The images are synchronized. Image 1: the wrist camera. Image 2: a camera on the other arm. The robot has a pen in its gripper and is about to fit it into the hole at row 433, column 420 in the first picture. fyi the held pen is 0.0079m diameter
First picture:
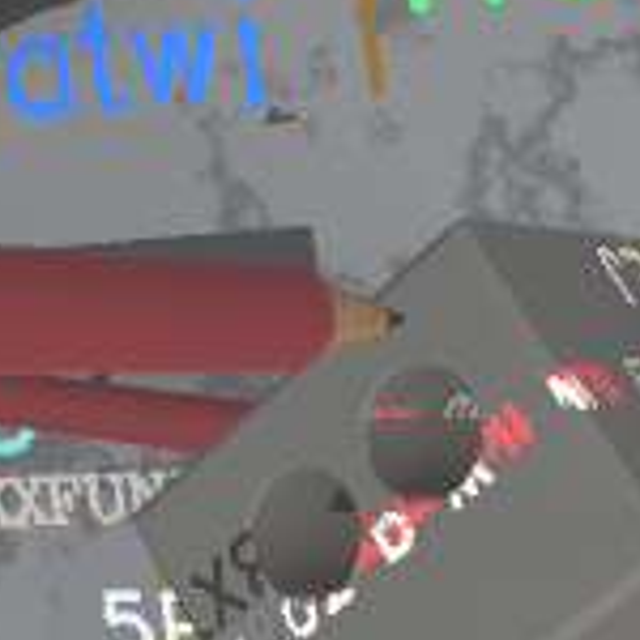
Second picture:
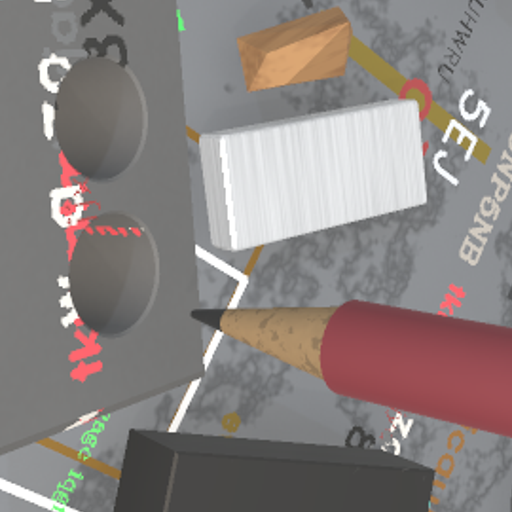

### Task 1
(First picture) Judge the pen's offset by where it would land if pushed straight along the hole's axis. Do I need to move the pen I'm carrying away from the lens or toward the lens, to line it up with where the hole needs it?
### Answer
I need to move it toward the lens.
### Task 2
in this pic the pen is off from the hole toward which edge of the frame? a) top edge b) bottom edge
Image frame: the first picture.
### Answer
a
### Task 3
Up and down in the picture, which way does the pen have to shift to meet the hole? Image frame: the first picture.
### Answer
Down
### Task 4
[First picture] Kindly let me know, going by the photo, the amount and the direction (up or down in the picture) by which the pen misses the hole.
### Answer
Up, 8.8 mm
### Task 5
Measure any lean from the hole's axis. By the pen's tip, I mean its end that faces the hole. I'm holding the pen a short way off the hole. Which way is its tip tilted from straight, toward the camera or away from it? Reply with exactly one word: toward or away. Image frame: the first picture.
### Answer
away
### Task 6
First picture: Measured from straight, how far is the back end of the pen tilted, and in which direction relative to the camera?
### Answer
6°, toward the camera
